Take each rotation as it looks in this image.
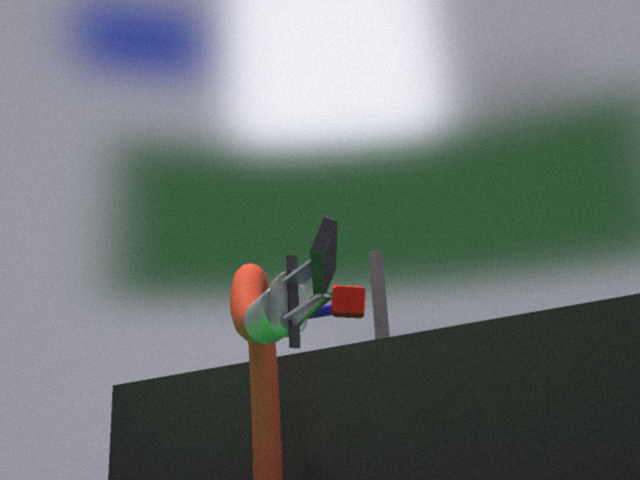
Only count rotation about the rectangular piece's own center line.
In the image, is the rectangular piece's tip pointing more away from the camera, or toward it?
toward

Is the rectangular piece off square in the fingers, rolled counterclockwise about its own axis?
no
